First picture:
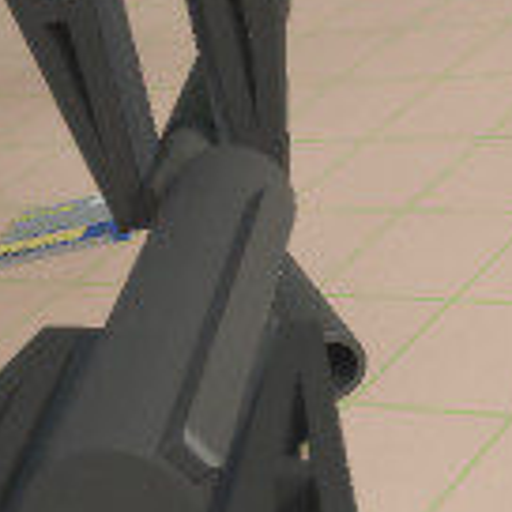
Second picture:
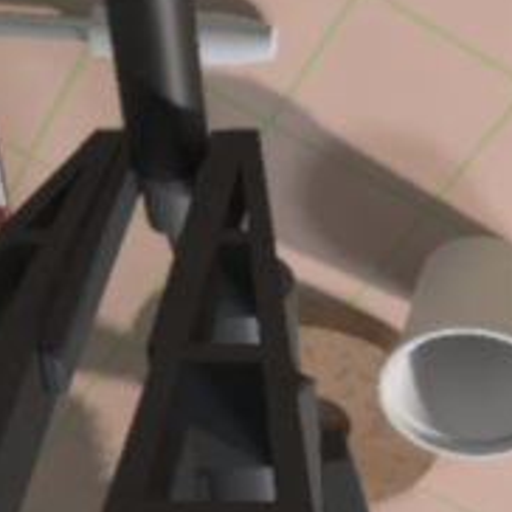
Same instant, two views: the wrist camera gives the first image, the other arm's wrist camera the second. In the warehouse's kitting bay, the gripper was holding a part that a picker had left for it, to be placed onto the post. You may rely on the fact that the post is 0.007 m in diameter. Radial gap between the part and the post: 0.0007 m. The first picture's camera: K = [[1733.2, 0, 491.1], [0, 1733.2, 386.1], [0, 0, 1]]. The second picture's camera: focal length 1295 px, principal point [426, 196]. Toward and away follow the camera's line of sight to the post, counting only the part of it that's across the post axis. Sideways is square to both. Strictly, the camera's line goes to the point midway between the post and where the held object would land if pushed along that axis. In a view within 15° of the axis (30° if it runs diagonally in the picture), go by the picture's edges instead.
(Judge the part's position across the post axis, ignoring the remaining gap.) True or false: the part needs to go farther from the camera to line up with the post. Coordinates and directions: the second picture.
True

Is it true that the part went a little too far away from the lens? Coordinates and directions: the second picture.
No

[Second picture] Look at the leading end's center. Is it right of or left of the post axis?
Right

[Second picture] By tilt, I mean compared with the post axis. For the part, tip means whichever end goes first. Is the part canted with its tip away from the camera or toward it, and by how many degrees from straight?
Tip away from the camera, 3°

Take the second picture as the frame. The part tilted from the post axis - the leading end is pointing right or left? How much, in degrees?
0 deg

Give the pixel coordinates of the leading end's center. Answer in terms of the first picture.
[234, 203]

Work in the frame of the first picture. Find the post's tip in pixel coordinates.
[177, 206]

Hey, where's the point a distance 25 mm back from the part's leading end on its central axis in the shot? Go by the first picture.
[190, 317]

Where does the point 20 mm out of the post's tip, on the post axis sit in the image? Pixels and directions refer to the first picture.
[139, 303]

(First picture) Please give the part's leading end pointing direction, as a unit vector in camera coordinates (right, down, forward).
[0.01, -0.46, 0.89]

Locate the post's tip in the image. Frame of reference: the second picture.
[181, 252]

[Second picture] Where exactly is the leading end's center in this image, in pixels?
[240, 280]

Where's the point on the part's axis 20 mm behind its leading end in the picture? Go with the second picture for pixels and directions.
[252, 414]

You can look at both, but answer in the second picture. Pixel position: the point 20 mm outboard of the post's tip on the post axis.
[198, 383]

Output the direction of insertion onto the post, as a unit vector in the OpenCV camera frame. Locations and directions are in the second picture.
[0.02, -0.79, -0.61]

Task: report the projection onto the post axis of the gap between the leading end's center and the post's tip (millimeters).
3.2

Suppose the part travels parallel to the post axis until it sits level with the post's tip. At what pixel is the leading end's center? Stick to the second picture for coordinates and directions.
[238, 257]

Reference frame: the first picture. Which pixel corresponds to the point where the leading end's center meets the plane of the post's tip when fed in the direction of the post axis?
[238, 189]

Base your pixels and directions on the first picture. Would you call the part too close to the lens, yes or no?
Yes

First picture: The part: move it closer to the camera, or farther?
Farther

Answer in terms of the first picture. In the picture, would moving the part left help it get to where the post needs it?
Yes

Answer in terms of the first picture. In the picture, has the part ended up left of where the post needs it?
No
